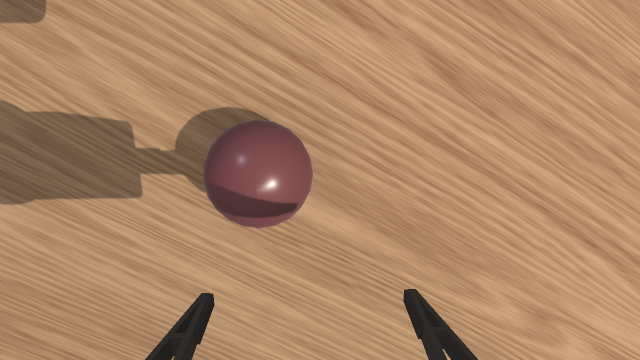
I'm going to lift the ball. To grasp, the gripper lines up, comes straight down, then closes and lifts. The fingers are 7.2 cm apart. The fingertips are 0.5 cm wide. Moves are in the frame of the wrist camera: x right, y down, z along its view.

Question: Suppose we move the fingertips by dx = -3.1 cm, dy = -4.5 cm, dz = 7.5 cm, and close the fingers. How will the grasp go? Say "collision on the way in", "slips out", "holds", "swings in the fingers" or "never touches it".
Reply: holds

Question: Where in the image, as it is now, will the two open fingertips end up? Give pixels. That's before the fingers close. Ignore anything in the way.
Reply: (197, 180) and (321, 178)

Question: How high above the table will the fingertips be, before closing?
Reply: 3.7 cm

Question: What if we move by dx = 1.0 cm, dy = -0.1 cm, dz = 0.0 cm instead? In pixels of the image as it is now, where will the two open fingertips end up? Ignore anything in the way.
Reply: (241, 295) and (430, 291)

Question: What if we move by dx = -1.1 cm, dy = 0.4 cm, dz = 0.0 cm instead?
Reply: (183, 310) and (373, 305)

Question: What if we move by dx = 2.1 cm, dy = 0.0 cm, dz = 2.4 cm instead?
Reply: (276, 281) and (437, 278)

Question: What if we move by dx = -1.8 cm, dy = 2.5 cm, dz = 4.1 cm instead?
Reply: (200, 324) and (347, 320)

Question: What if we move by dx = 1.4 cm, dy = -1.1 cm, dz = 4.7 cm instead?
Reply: (267, 247) and (409, 244)

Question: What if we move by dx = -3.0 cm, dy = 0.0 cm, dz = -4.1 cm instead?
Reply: (56, 348) and (326, 341)

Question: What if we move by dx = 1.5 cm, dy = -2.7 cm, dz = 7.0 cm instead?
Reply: (275, 211) and (401, 209)
